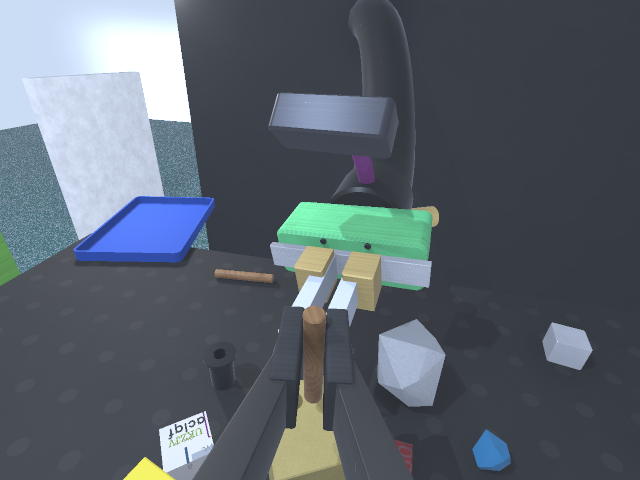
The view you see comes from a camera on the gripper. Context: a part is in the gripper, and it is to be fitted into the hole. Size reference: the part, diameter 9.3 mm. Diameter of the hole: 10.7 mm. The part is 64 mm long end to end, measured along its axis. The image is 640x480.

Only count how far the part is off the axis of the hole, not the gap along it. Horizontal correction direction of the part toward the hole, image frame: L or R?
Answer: L
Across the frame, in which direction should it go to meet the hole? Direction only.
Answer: left
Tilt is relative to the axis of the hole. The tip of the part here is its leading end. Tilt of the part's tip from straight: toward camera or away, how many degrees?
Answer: Away, 9°
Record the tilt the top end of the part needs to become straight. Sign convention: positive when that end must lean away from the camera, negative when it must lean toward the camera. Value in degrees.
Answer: 9°
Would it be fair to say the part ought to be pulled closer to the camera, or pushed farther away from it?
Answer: pushed
